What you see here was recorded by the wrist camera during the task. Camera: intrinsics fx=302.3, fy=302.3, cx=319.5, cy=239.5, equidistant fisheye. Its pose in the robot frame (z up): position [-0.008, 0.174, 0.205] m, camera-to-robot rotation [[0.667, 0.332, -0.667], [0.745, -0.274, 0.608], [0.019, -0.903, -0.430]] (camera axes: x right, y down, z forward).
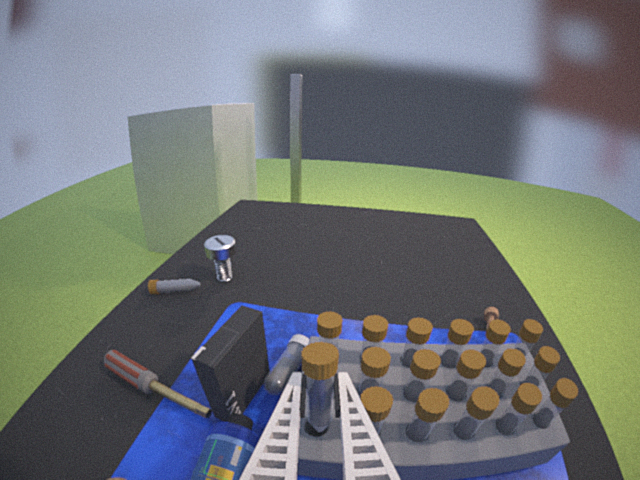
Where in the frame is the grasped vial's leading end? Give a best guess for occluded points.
(320, 429)
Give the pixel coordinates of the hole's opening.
(316, 426)
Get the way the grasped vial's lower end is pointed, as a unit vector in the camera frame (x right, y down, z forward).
[0.00, 0.95, 0.32]
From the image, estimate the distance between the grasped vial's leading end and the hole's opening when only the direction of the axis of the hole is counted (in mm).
0 mm
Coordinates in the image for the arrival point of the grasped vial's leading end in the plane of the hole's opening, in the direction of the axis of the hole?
(320, 430)
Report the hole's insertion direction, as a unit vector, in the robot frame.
[0.00, 0.00, -1.00]
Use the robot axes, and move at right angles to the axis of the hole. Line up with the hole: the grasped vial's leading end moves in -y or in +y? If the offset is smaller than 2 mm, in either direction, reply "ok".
ok
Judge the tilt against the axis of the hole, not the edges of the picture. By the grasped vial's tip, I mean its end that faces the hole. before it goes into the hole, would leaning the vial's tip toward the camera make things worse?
yes
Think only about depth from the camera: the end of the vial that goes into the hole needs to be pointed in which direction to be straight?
Away from the camera
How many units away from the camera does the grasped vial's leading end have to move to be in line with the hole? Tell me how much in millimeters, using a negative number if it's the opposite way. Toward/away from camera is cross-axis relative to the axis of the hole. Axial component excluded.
3
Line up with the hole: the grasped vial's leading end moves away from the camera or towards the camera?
Away
